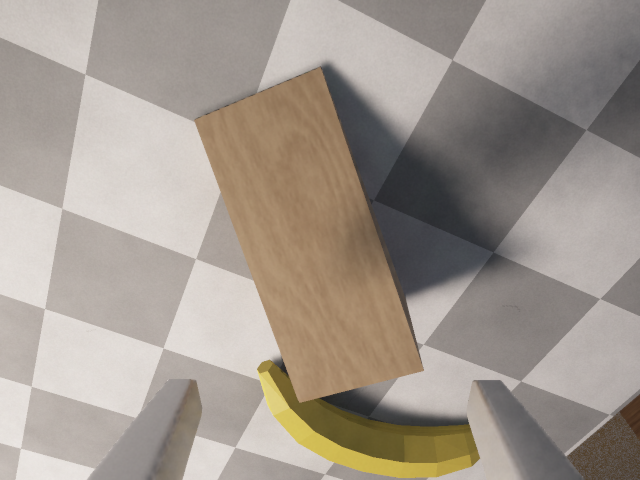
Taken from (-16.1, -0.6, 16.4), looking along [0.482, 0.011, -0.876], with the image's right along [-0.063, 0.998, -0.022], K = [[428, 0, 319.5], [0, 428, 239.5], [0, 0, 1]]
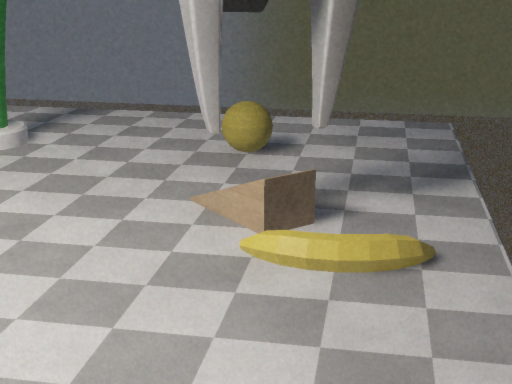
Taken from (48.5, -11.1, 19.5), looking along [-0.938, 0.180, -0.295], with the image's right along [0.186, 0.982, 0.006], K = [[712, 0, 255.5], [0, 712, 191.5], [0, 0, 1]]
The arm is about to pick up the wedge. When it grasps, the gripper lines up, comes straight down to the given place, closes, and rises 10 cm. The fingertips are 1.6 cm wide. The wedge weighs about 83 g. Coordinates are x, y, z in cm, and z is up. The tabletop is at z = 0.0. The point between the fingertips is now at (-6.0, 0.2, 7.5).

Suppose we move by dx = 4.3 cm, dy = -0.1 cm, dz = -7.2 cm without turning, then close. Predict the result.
It slips out as the fingers close.

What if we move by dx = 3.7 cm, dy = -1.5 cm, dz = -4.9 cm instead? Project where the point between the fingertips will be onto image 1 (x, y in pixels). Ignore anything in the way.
(291, 362)

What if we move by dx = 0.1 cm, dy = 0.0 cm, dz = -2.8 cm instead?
(332, 333)

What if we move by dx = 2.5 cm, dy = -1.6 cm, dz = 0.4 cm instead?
(276, 458)

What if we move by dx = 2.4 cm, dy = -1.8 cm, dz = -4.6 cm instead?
(284, 346)
